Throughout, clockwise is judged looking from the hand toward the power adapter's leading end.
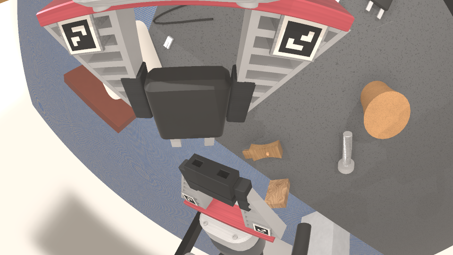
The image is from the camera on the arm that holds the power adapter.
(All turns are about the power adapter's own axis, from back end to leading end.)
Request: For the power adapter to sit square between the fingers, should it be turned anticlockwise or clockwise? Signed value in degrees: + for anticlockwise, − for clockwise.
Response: -6
